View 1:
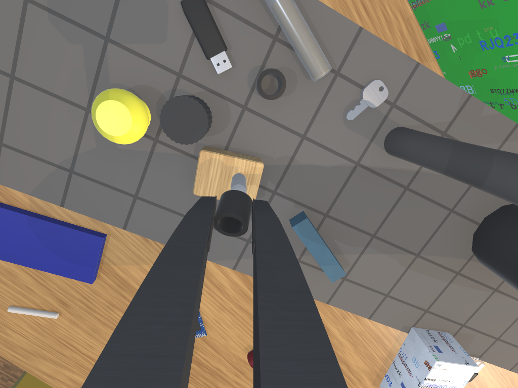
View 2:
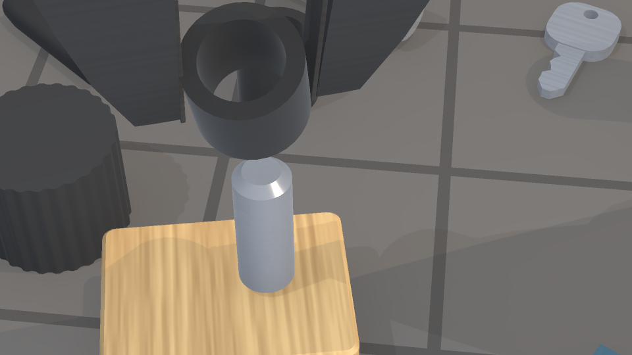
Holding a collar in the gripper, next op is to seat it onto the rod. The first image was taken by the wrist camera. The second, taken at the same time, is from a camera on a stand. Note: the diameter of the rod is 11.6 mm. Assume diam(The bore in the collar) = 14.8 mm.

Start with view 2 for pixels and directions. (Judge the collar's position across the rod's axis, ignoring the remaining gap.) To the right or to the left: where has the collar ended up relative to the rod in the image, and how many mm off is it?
To the left, 1.0 mm

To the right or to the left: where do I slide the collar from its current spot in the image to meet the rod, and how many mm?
To the right, 1.0 mm

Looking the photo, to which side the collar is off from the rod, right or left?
Left

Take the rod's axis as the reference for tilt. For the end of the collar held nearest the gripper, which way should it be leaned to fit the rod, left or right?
right

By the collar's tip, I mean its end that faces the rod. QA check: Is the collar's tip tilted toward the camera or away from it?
The tip is tilted 25° away from the camera.

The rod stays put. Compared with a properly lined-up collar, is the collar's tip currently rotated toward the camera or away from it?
The tip is rotated 25° away from the camera.
